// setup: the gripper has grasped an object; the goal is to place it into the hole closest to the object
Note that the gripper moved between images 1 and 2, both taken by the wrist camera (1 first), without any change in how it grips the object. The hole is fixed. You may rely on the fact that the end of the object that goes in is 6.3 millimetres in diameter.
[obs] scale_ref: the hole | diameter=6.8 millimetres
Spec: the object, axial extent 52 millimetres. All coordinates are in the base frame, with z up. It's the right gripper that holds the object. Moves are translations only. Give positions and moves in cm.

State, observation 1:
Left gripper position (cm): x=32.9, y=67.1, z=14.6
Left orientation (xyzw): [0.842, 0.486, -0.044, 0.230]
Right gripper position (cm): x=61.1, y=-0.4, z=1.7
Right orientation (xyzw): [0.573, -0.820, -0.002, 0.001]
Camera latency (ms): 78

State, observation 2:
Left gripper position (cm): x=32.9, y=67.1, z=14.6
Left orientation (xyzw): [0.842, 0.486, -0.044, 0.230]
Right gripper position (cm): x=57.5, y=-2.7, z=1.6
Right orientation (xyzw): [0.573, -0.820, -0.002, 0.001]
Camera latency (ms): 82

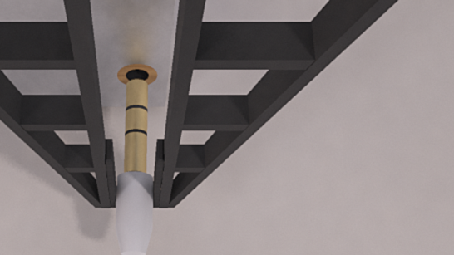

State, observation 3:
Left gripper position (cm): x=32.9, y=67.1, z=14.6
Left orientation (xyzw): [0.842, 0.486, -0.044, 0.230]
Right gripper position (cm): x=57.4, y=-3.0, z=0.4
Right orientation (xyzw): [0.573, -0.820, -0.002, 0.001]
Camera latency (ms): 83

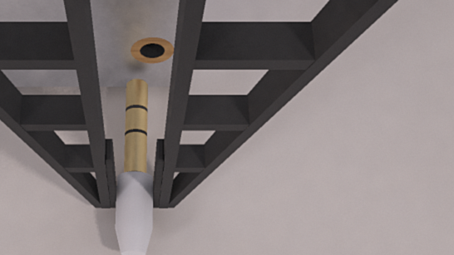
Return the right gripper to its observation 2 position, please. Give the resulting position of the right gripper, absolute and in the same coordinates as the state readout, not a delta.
x=57.5, y=-2.7, z=1.6
